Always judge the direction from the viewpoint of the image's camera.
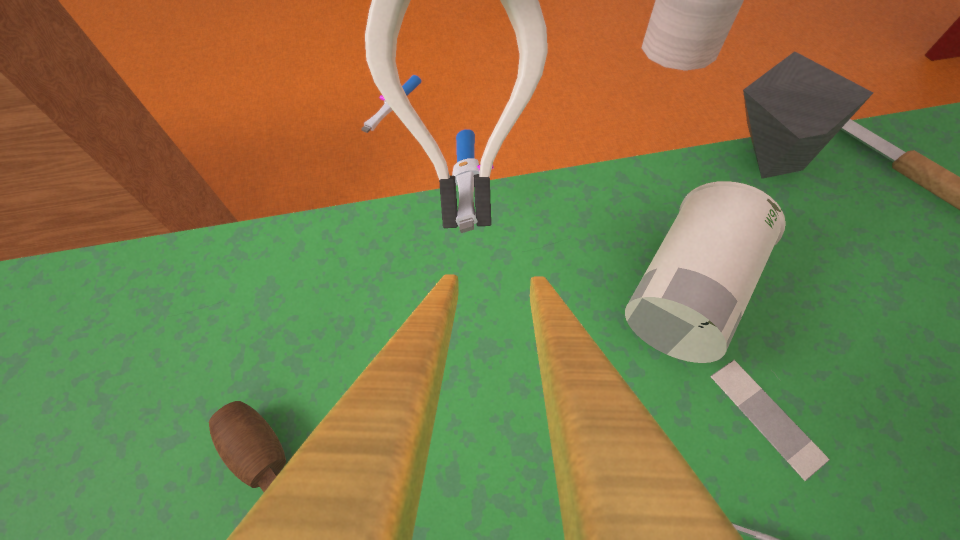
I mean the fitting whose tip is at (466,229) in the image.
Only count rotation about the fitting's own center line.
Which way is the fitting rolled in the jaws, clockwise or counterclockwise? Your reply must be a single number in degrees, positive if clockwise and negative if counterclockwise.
-18

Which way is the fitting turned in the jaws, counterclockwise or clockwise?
counterclockwise

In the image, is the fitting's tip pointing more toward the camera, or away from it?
toward
